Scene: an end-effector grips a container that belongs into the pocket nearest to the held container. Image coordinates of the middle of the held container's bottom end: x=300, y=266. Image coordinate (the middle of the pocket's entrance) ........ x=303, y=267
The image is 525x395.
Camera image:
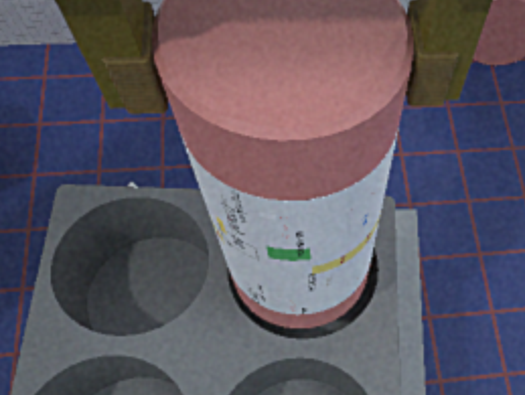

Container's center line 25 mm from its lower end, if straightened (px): x=299, y=242
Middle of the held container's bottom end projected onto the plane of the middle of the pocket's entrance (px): x=300, y=267

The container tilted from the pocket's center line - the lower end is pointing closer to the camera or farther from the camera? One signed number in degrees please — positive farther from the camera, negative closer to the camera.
0
